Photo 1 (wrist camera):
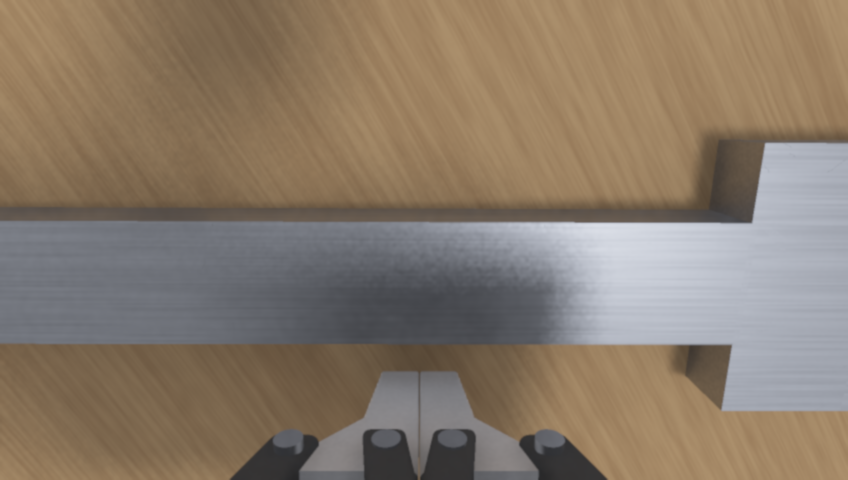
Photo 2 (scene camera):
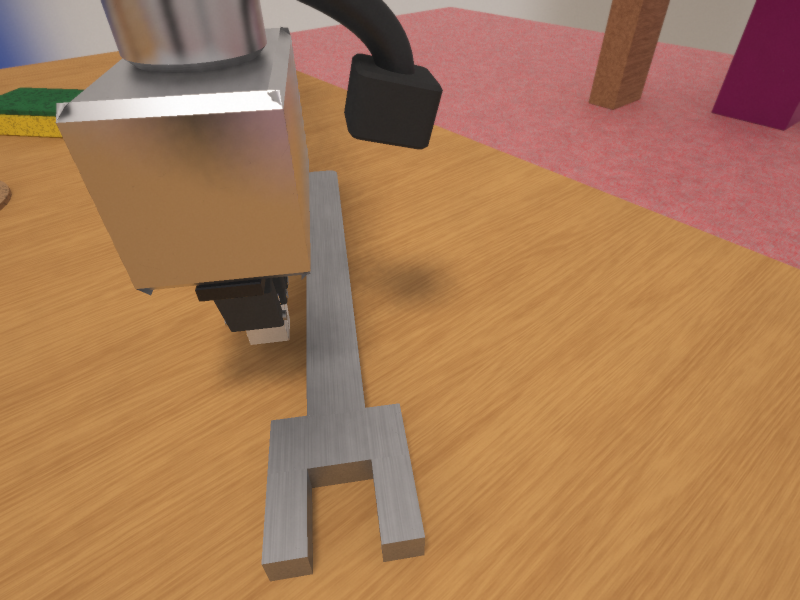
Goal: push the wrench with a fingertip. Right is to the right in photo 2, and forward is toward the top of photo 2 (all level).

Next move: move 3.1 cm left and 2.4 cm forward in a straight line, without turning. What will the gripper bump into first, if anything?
Nothing
